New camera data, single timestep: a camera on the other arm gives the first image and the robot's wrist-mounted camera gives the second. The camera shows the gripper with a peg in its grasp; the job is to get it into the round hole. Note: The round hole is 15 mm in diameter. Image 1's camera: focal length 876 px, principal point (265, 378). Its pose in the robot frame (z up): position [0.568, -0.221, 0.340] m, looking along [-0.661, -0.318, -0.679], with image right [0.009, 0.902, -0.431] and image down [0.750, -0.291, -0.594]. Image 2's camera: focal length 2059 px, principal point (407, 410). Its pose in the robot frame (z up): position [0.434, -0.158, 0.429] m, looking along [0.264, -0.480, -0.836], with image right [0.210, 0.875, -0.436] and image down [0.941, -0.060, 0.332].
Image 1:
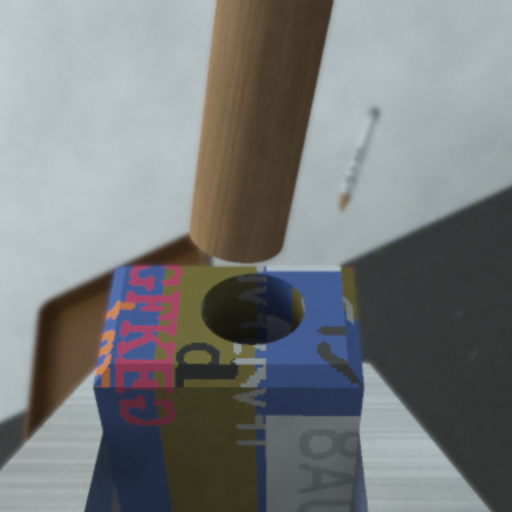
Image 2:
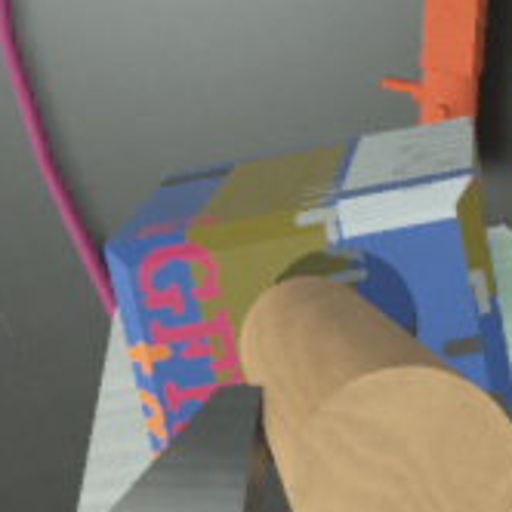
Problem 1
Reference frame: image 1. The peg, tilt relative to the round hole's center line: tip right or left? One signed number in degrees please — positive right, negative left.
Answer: -10

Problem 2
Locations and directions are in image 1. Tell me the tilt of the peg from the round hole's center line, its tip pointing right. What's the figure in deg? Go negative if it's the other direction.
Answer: -10

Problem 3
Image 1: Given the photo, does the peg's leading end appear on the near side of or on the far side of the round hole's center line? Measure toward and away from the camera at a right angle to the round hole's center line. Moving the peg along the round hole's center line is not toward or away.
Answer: Far side

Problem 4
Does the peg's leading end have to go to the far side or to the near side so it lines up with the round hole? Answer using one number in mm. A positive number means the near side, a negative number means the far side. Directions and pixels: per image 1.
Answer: +1.0

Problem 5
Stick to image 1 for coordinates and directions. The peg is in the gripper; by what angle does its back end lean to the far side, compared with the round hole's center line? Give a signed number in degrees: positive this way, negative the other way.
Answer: +5

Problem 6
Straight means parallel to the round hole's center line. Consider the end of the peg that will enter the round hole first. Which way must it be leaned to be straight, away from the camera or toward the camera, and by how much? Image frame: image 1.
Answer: Away from the camera, 5°
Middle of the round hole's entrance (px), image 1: (252, 307)
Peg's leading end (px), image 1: (236, 235)
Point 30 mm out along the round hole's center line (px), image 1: (249, 122)
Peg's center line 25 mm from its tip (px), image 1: (266, 53)
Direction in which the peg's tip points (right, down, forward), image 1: [-0.16, 0.74, 0.66]
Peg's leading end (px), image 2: (309, 345)
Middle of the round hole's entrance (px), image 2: (340, 322)
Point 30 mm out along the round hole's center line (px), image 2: (320, 399)
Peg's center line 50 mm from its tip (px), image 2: (360, 416)
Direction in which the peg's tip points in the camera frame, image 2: [-0.12, -0.13, 0.99]
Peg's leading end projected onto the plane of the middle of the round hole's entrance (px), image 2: (318, 317)
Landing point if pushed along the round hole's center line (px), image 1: (239, 303)

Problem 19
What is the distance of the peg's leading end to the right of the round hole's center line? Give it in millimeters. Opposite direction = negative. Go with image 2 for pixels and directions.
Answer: -2.1

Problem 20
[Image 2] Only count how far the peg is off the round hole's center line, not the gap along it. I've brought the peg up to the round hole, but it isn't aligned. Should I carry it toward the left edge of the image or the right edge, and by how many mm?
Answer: The right edge, 2.1 mm
